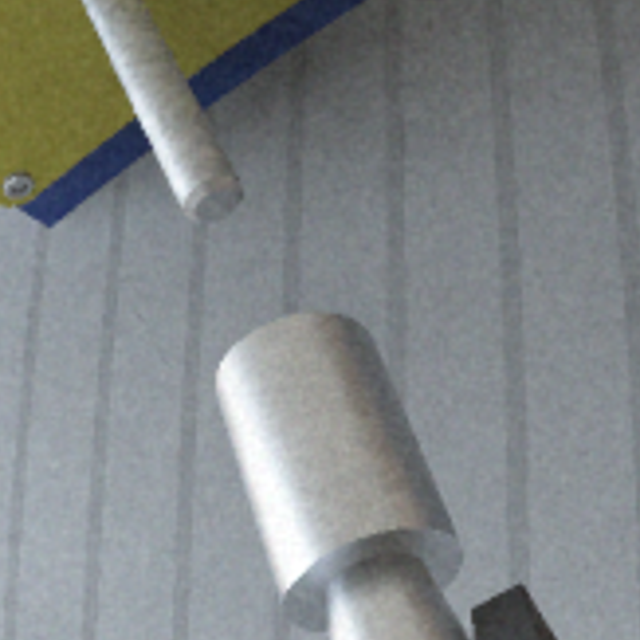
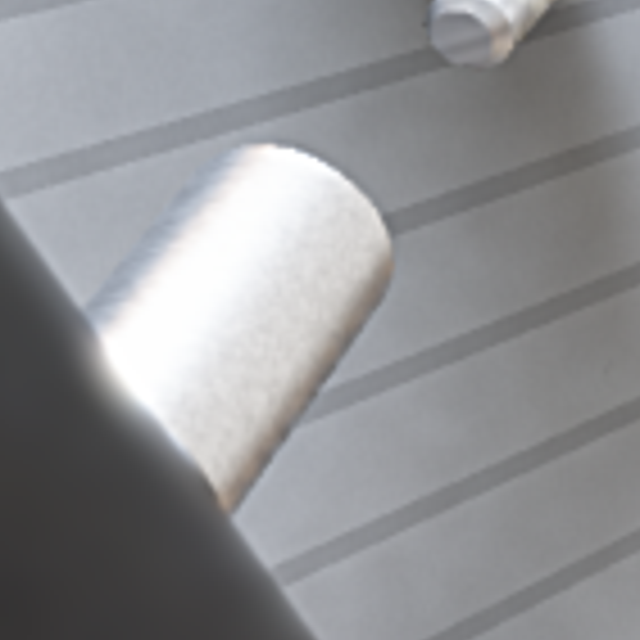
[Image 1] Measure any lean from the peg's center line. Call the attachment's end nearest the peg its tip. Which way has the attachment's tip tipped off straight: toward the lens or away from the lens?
Away from the lens, by 9°.
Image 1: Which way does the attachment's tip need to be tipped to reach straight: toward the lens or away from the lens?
Toward the lens, by 9°.
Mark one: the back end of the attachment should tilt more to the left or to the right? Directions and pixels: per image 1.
right
